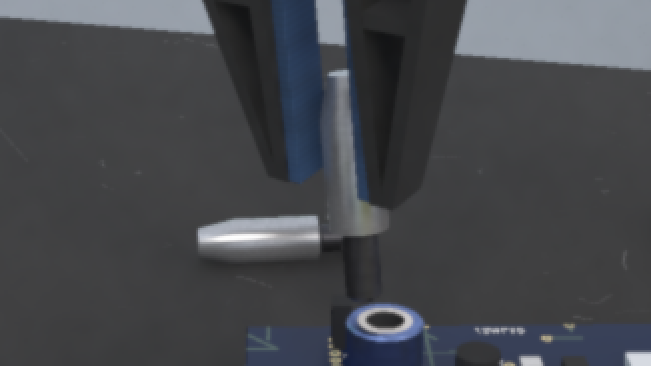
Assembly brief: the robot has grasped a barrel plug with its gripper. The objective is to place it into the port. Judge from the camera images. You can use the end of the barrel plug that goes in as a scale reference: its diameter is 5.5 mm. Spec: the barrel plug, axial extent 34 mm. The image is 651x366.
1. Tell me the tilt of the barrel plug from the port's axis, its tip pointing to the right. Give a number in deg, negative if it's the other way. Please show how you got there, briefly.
Tip at (364, 298)
30 mm back along its center line: (349, 102)
If it were straight, that would be at (367, 110)
The difference has a component of 19.1 px to the left
At about 6.94 px/mm, that's 19.1 / 6.94 = 2.8 mm
Its top leans asin(2.8 / 30) = 5° that way, so its tip points to the right
Answer: 5
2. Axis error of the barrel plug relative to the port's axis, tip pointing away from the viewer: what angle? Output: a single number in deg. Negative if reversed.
-9
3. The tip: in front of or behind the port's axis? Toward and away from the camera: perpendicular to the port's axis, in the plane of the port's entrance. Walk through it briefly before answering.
Tip at (364, 298), port at (384, 320)
Gap along the axis ≈ 2.4 mm
Pushed straight in, it lands at (363, 312)
Its miss has a component of 7.1 px away from the viewer
Scale that way ≈ 3.06 px/mm
Offset = 7.1 / 3.06 = 2.3 mm
Answer: Behind
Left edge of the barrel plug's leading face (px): (351, 299)
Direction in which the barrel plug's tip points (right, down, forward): [0.08, 0.97, 0.22]
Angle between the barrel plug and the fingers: 16°
